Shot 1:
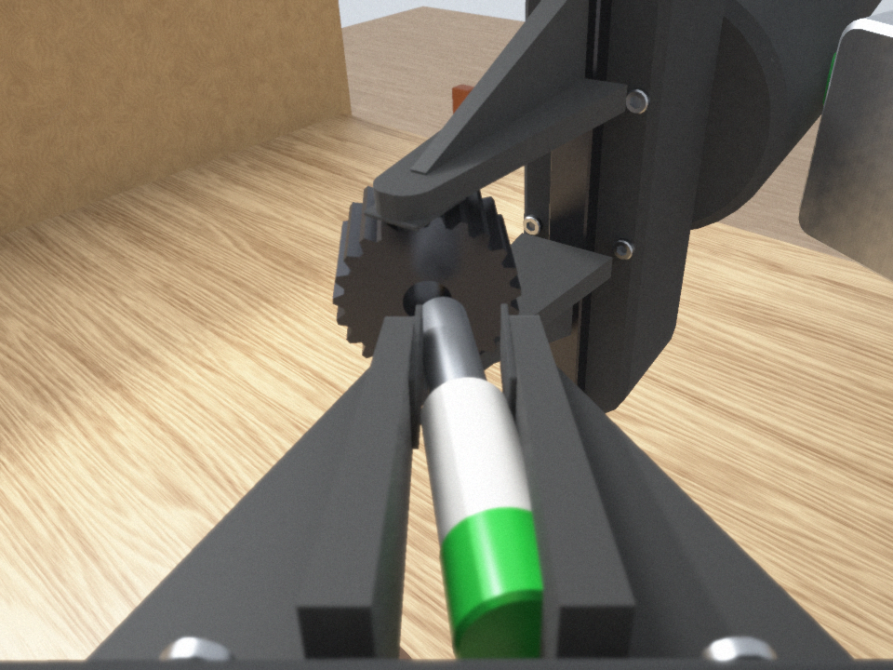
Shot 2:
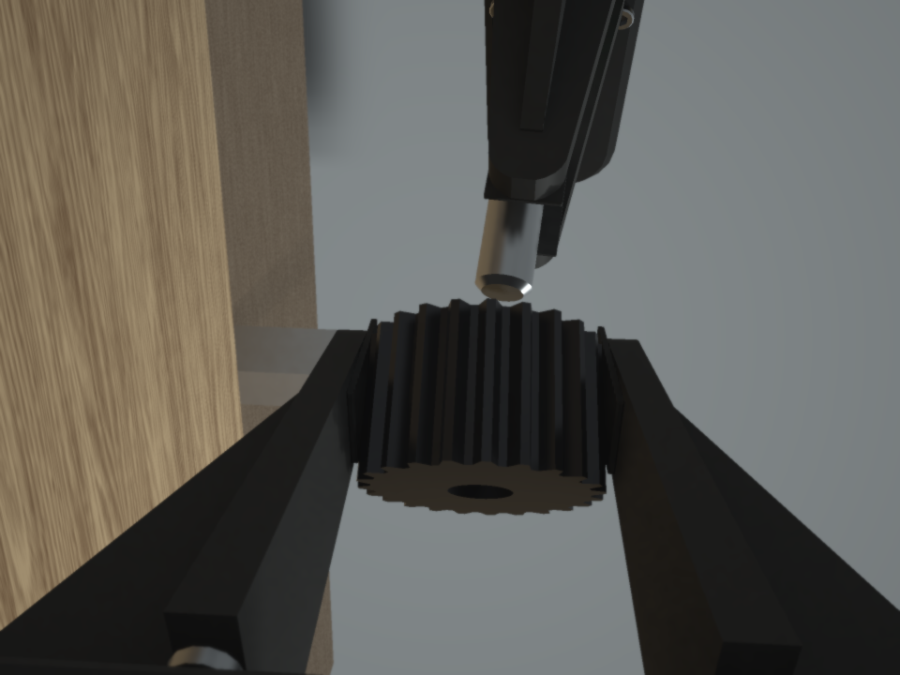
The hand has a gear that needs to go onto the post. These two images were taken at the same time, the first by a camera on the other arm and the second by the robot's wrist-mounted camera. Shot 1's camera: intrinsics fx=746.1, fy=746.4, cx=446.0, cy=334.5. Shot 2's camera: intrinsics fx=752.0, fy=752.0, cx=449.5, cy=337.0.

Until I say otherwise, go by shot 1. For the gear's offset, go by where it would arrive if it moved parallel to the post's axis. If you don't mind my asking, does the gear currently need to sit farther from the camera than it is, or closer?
closer
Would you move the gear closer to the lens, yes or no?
Yes
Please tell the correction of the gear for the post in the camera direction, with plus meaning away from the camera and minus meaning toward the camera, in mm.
-1 mm
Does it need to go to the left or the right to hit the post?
right
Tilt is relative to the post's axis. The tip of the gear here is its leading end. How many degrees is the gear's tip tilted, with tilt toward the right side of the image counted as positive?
-5°
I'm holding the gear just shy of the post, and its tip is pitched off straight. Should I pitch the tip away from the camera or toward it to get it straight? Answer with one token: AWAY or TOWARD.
TOWARD
